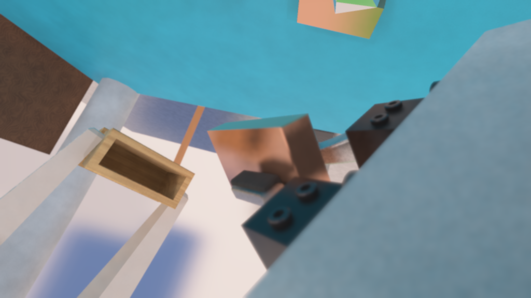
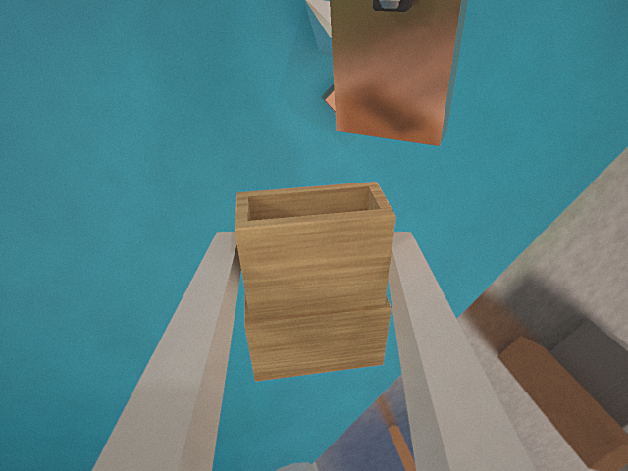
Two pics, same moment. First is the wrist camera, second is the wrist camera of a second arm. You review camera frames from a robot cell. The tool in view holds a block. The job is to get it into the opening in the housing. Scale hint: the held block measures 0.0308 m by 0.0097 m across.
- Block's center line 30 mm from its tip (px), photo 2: (396, 18)
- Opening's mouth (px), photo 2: (312, 202)
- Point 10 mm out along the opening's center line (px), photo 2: (311, 167)

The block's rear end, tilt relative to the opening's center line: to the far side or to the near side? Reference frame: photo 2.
Near side

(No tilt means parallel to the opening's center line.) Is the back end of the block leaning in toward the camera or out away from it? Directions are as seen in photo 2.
toward
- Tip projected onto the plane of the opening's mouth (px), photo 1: (220, 156)
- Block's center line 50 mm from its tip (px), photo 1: (290, 169)

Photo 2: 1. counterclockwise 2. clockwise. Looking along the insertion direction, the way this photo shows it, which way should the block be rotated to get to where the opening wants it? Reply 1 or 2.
1

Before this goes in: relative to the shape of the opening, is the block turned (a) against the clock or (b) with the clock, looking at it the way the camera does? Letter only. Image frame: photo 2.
b

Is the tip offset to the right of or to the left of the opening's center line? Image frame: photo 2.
Right

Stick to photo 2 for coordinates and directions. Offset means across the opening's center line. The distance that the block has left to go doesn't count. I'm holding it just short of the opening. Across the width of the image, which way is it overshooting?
To the right.
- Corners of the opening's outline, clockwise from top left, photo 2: (248, 196), (368, 186), (380, 209), (247, 220)

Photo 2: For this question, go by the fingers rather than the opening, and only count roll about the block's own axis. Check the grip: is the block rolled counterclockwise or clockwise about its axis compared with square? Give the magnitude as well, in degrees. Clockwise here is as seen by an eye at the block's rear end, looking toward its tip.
Clockwise, 7 deg
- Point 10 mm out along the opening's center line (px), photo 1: (152, 173)

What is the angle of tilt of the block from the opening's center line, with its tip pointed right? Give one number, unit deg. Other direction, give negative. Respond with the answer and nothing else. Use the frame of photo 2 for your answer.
3

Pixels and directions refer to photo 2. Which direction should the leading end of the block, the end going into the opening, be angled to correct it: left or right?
left
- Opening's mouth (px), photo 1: (146, 171)
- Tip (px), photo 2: (390, 131)
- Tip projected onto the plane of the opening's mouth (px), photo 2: (387, 159)

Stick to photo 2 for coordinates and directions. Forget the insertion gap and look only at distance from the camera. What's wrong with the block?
Too far from the camera.
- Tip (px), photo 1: (229, 157)

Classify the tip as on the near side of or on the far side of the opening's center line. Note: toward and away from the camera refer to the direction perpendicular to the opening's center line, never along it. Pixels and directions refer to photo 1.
Far side

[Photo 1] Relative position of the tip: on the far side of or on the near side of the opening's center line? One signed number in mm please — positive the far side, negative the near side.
32.5
